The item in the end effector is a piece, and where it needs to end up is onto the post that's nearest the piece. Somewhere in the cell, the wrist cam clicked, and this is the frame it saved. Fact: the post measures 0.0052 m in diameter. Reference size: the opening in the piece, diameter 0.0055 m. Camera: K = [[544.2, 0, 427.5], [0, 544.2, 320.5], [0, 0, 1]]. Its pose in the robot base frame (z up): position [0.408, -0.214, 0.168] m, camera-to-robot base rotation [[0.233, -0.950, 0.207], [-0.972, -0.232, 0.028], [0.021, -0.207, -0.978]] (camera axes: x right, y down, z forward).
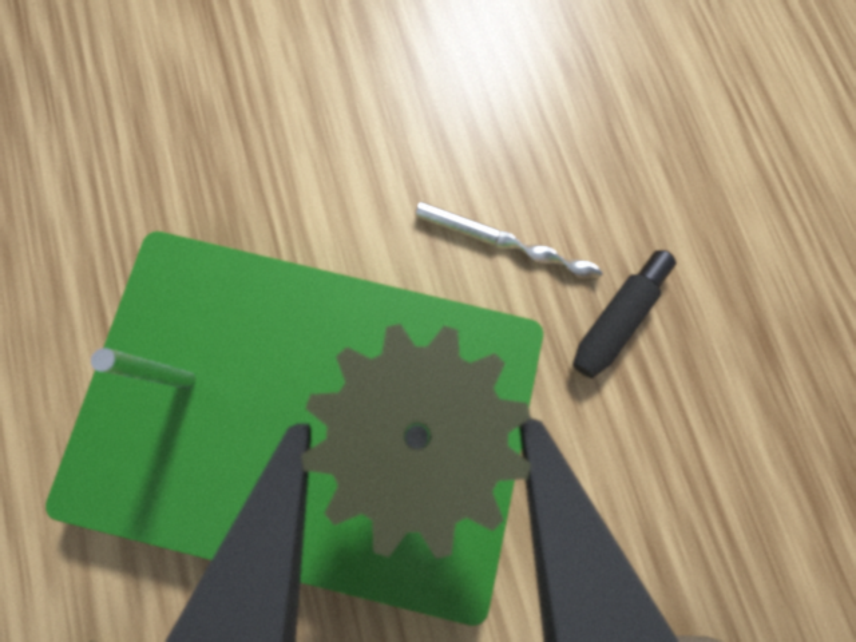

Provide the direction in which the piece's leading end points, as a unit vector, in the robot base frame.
[0.00, 0.00, -1.00]

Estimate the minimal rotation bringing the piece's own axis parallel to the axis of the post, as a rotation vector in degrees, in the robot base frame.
[0, 0, 0]

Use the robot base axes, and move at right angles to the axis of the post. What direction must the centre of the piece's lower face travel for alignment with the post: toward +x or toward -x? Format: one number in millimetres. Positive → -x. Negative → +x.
0.1

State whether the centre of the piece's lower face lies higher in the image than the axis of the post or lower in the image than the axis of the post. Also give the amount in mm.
0.1 mm higher

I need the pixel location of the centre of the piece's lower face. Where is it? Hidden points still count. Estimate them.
(417, 436)

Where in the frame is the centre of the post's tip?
(417, 436)

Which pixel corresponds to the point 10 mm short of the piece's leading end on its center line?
(417, 436)

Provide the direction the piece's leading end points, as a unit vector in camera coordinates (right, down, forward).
[-0.02, 0.21, 0.98]

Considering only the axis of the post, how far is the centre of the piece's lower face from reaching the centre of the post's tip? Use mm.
Hard to tell when looking along the axis: roughly 0 to 6 mm. A side view would help.

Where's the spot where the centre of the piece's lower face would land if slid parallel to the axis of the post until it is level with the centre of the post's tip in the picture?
(417, 436)
